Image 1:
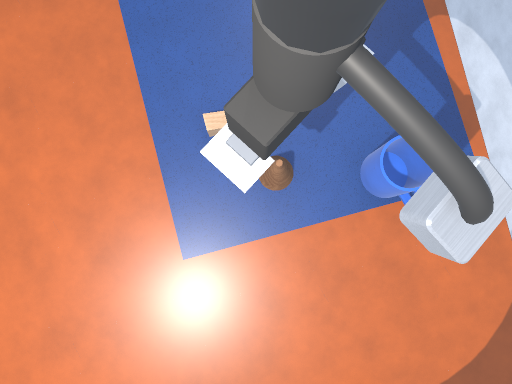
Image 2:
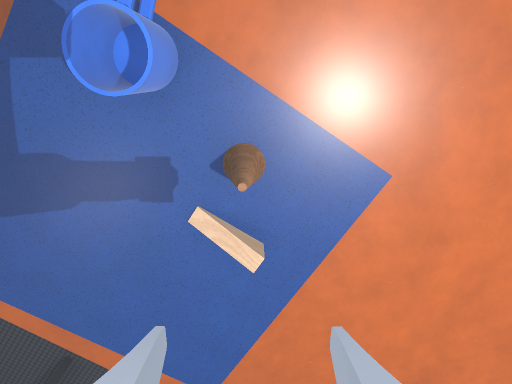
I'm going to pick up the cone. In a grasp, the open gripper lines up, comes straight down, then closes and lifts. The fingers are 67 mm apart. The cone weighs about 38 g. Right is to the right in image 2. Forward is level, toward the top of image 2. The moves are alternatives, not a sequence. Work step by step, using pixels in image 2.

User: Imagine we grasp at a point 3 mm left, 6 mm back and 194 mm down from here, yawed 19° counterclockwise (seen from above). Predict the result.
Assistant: Open fingertips: [214, 201] and [279, 181]
Their height above the table: 62 mm
Way in: clear.
The fingers overlap it by 10 mm from their tips.
They meet a corner or a slope.
That's too steep for friction to hold.
Answer: It slips out as the fingers close.

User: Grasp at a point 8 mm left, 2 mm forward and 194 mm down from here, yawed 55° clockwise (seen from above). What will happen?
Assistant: Open fingertips: [221, 155] and [260, 209]
Their height above the table: 61 mm
Way in: clear.
The fingers overlap it by 21 mm from their tips.
Width at the pads: 18 mm
Once gripped, the pads press on it about 15° from head-on.
Weight: about 38 g
Center of mass: [243, 170], 2 mm horizontally from the middle of where it's gripped
The pads can hold that.
Answer: It's held firmly, and lifts cleanly.
